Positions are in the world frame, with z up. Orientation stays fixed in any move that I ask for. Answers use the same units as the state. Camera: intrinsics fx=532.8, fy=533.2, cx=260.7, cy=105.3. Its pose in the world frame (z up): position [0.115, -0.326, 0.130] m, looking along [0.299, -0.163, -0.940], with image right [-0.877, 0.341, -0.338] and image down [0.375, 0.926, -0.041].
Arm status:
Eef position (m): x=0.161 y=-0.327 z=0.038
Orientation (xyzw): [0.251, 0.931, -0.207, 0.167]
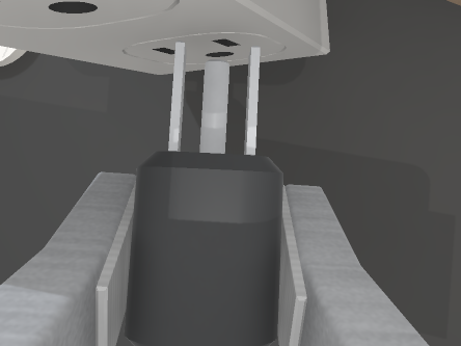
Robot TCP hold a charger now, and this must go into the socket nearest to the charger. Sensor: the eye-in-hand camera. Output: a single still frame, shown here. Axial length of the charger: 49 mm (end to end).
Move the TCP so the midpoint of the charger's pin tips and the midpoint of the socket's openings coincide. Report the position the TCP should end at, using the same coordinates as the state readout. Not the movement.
x=0.166 y=-0.331 z=0.029
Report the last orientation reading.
[0.251, 0.931, -0.207, 0.167]
